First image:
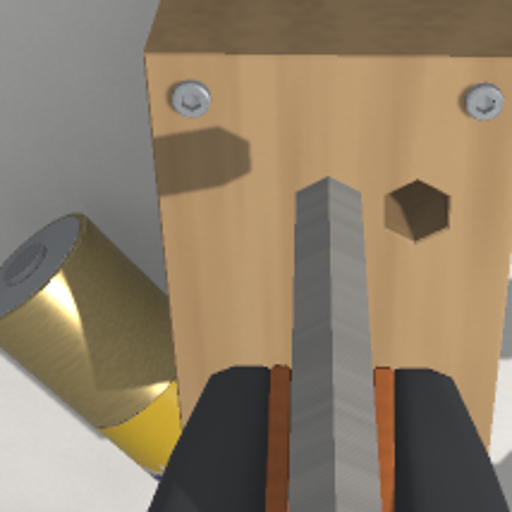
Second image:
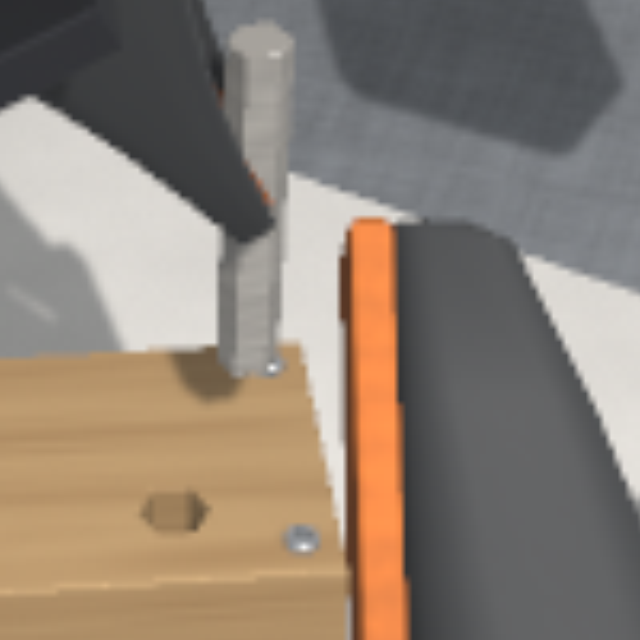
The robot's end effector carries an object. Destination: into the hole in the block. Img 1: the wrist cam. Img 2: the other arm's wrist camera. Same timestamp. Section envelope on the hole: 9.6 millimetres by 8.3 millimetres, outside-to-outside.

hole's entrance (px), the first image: x=416, y=212
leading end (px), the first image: x=328, y=207
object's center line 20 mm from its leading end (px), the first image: x=330, y=312
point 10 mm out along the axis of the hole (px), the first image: x=419, y=256
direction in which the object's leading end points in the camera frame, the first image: [-0.03, -0.59, 0.81]
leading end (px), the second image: x=247, y=358
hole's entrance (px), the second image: x=173, y=509
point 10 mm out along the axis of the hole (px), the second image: x=174, y=455
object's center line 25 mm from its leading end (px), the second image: x=253, y=213
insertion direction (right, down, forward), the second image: [0.00, 0.83, 0.56]
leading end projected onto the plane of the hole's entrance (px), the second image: x=244, y=448
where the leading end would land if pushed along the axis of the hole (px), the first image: x=329, y=137
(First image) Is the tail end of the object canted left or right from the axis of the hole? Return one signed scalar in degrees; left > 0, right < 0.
-1.3
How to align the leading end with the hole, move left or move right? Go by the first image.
right
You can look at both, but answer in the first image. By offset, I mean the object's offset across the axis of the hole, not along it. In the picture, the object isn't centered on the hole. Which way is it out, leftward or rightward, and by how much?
Leftward, 10.6 mm
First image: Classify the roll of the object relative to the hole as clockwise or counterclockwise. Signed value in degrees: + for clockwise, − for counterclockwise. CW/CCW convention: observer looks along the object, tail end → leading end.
0.5
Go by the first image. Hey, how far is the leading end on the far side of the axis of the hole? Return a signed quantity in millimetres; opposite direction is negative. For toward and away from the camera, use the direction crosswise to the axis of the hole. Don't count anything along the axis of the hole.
-11.5
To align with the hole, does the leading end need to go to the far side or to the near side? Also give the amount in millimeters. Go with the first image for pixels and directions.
11.5 mm to the far side
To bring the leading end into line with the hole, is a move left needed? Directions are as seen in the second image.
yes
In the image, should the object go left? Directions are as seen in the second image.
Yes
